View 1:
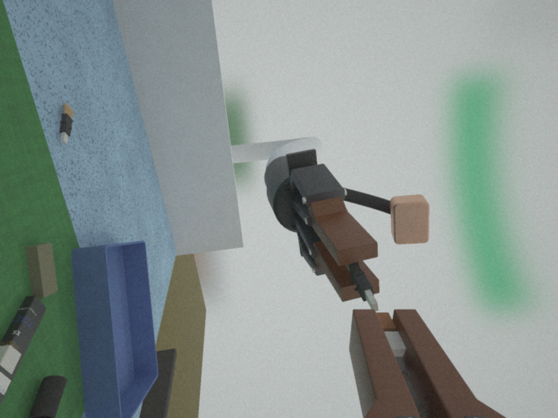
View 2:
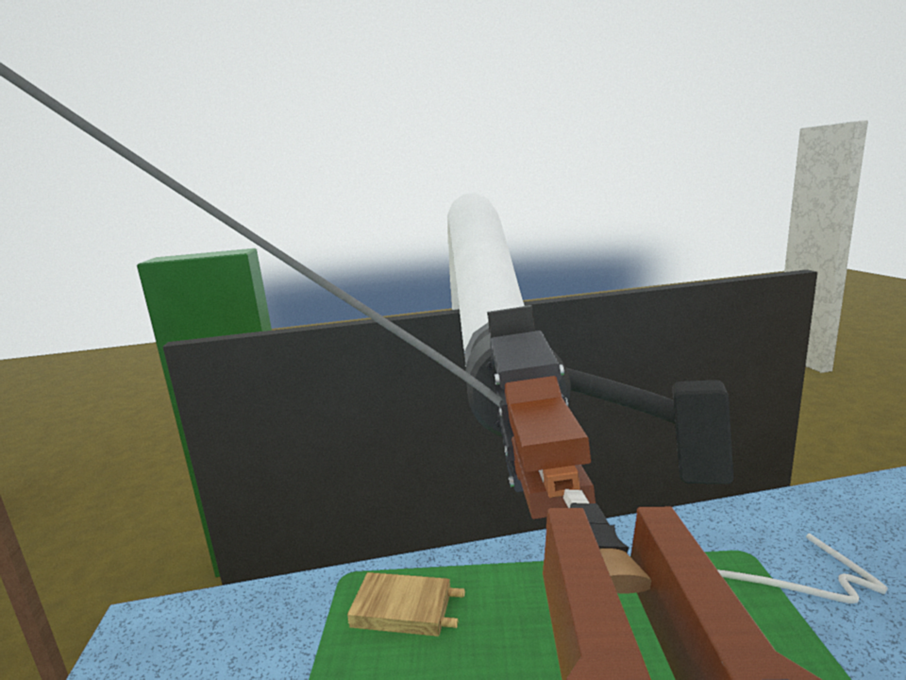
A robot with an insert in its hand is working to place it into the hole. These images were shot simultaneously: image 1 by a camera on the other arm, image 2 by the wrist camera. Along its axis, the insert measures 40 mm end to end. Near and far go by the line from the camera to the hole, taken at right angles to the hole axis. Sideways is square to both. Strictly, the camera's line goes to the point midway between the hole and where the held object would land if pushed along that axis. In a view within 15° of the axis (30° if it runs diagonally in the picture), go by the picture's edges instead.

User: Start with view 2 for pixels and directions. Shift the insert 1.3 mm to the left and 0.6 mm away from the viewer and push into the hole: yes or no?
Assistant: No. Tilt the insert's rear end 3° to the left and 9° toward the viewer, pivoting on its leading end. Twist it 15° anticlockwise, as seen from its rear end. Then make that move, and guide it straight in.
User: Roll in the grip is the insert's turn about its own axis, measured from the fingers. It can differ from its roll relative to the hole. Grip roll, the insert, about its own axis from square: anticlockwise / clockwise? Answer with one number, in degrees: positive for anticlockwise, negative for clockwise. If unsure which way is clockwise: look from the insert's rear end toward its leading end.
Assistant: -7
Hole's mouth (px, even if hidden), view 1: (378, 321)
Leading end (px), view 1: (375, 307)
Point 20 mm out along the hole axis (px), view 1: (367, 294)
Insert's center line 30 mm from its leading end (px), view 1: (354, 269)
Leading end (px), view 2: (572, 493)
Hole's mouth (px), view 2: (563, 485)
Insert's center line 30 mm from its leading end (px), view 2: (608, 557)
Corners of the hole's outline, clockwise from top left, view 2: (553, 481), (572, 478), (573, 489), (555, 491)
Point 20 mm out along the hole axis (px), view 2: (577, 514)
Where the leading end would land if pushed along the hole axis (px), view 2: (566, 482)
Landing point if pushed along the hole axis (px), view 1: (380, 319)
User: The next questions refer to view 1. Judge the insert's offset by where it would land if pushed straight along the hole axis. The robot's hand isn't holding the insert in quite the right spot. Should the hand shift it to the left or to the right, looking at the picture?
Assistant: It should shift it to the left.
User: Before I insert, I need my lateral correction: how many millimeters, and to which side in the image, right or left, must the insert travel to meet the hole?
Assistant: 1.3 mm, left
